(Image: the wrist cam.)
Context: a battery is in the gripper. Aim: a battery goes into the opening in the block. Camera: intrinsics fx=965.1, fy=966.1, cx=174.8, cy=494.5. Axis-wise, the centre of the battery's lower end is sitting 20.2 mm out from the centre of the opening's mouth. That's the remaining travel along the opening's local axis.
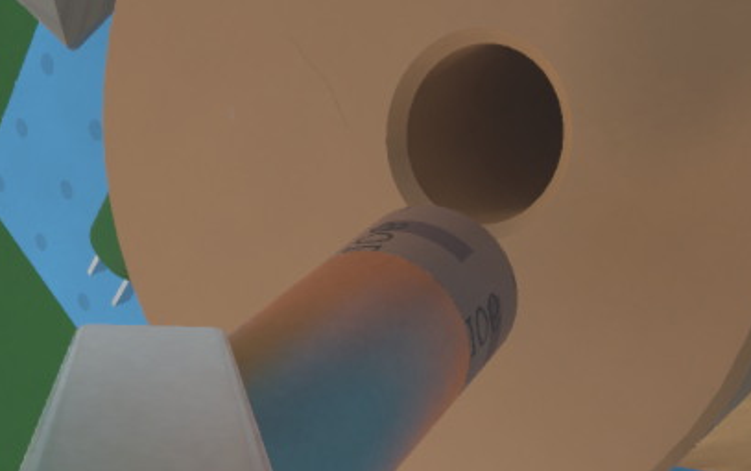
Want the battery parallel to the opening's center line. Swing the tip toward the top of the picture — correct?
No
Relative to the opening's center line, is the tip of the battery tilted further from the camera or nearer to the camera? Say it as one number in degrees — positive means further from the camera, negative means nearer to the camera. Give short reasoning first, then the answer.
Tip at (430, 291)
30 mm back along its center line: (309, 407)
If it were straight, that would be at (266, 373)
The difference has a component of 23.8 px nearer to the camera
At about 7.21 px/mm, that's 23.8 / 7.21 = 3.3 mm
Its tail end leans asin(3.3 / 30) = 6° that way, so its tip points further from the camera
So: 6
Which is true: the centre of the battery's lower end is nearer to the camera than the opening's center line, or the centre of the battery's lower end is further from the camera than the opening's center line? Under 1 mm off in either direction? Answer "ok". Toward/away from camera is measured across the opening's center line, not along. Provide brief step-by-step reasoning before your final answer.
Tip at (430, 291), opening at (472, 140)
Gap along the axis ≈ 20.2 mm
Pushed straight in, it lands at (514, 249)
Its miss has a component of 4.3 px nearer to the camera
Scale that way ≈ 7.17 px/mm
Offset = 4.3 / 7.17 = 0.6 mm
So: ok
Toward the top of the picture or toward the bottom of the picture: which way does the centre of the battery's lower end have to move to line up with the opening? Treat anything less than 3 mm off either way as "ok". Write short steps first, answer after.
Tip at (430, 291), opening at (472, 140)
Gap along the axis ≈ 20.2 mm
Pushed straight in, it lands at (514, 249)
Its miss has a component of 117.3 px toward the bottom of the picture
Scale that way ≈ 7.8 px/mm
Offset = 117.3 / 7.8 = 15.0 mm
So: Up
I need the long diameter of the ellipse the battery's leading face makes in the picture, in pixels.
177 px
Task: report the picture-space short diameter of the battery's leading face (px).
158 px
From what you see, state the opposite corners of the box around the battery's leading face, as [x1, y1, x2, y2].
[350, 204, 518, 371]
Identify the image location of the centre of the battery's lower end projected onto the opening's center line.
(381, 171)
